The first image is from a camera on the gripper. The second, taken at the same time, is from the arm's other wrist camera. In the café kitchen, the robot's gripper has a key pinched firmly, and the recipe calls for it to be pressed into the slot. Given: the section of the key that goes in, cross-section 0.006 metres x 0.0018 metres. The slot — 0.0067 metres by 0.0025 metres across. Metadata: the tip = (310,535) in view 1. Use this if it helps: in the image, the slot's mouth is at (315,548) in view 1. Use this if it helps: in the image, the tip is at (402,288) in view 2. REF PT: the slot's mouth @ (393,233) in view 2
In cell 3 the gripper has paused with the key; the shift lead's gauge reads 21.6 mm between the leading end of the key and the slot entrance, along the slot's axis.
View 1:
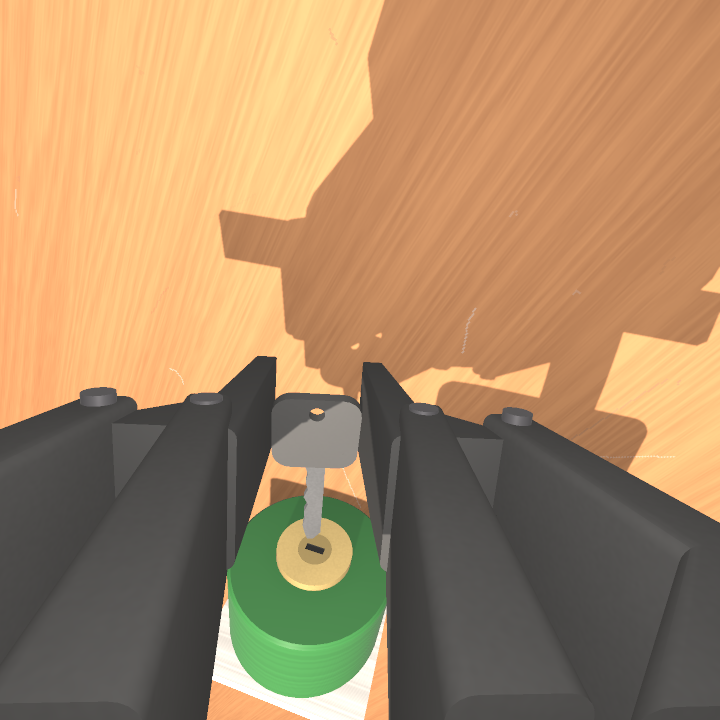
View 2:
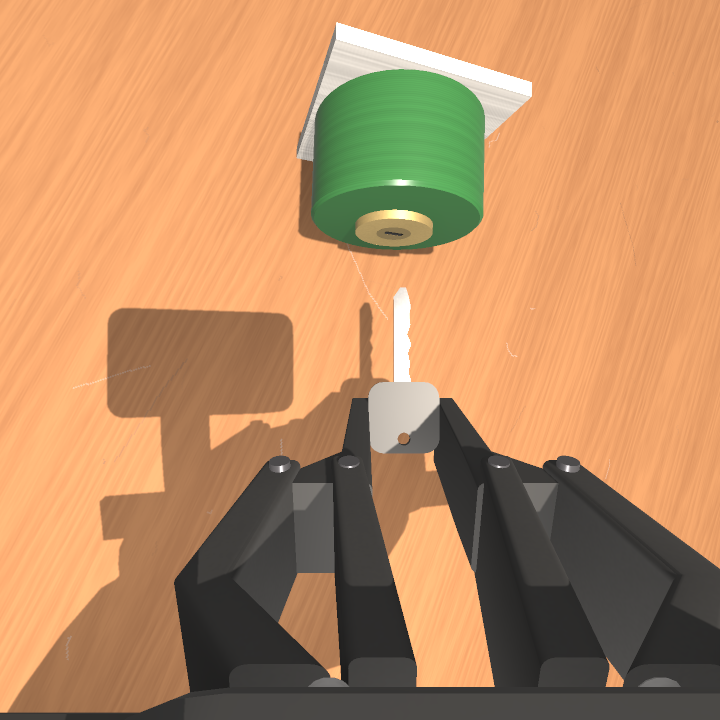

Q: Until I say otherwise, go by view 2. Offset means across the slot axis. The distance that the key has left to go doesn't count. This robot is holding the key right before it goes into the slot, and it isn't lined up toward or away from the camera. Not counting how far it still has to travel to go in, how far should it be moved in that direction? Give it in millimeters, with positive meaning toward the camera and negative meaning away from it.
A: -10.3 mm
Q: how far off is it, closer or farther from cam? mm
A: closer, 10.3 mm
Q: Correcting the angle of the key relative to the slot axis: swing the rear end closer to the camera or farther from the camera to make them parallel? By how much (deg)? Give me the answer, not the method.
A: 1° closer
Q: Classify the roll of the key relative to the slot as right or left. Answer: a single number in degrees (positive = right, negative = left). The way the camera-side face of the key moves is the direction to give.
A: -18
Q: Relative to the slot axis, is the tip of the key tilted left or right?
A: left
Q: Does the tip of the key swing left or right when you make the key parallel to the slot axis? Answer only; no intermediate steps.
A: right
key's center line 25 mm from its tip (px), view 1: (313,477)
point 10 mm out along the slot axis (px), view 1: (317,530)
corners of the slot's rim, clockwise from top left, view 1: (307,542), (325,548), (322,554), (304,548)
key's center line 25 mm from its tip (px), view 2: (403,365)
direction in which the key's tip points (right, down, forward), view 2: [0.00, -1.00, 0.05]
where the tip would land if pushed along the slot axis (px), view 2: (404,222)
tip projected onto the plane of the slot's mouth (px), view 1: (305,577)
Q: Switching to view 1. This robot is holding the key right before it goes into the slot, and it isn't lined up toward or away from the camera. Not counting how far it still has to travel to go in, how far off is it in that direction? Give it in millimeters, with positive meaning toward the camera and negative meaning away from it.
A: +10.7 mm
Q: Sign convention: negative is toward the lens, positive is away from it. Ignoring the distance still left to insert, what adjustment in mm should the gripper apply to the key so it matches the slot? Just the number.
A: 10.7
